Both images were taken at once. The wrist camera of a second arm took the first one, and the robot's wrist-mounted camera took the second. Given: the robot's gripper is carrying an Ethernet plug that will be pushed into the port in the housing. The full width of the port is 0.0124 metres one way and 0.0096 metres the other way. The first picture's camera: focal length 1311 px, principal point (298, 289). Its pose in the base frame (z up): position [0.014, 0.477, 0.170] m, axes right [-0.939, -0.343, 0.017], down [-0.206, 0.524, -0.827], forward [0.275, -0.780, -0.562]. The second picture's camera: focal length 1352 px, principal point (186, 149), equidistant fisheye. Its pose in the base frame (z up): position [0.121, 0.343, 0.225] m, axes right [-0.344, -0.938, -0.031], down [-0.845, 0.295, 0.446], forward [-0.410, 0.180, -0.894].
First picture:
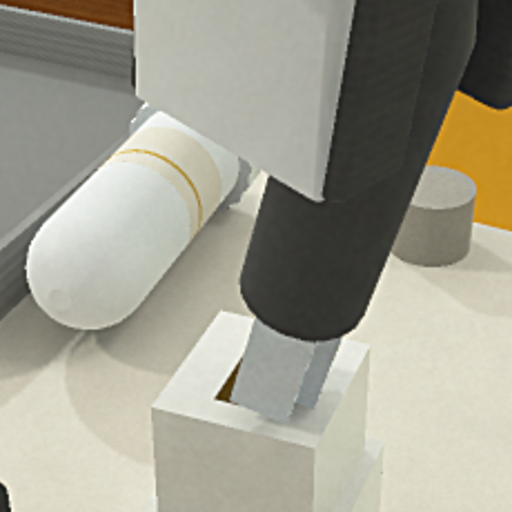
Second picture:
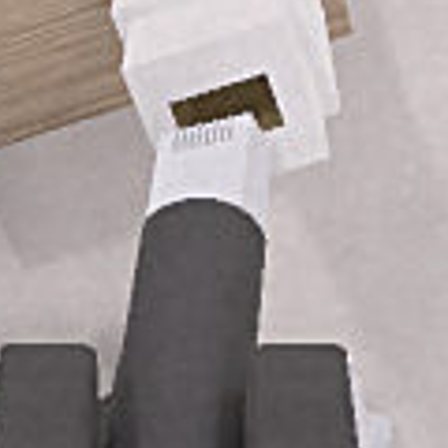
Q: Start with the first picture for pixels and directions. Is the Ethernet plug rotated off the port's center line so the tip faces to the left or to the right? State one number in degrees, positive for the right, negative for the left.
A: -11.1
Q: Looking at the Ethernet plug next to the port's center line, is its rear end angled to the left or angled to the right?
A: right
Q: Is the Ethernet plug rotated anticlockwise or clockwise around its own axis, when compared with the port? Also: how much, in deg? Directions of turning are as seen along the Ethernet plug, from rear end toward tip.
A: anticlockwise, 2.5°
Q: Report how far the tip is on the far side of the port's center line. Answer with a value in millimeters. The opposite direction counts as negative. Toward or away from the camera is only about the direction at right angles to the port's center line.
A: -3
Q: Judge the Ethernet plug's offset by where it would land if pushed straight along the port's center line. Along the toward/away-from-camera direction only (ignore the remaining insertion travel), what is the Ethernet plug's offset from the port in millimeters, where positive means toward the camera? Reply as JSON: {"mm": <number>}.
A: {"mm": 3}
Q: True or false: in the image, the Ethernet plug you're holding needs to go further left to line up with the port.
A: True
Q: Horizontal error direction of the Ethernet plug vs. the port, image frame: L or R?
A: R
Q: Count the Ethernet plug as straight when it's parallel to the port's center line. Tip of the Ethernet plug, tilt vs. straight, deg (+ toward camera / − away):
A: -15.8°
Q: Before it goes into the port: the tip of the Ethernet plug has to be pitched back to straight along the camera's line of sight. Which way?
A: Toward the lens
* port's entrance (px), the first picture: (264, 374)
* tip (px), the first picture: (274, 375)
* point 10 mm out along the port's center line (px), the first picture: (264, 302)
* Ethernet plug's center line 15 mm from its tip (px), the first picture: (303, 290)
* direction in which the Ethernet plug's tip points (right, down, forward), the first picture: [-0.21, 0.63, 0.75]
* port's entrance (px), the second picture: (226, 114)
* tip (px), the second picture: (216, 141)
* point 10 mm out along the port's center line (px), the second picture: (226, 152)
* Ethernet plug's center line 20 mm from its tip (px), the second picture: (199, 270)
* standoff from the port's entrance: 2 mm
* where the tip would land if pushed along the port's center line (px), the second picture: (216, 134)
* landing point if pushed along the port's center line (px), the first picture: (274, 389)
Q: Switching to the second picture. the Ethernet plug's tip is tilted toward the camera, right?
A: yes
